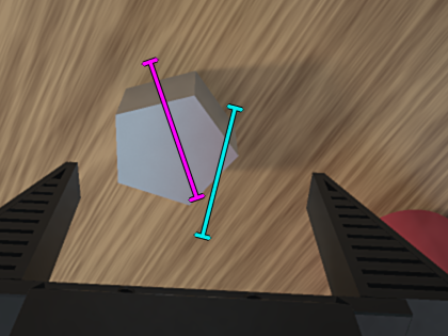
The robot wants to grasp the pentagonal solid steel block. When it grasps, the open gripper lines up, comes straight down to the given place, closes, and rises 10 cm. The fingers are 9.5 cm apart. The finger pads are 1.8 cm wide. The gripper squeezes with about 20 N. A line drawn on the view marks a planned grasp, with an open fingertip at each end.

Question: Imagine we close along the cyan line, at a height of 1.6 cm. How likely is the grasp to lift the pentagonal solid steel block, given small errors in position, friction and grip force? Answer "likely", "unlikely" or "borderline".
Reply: unlikely
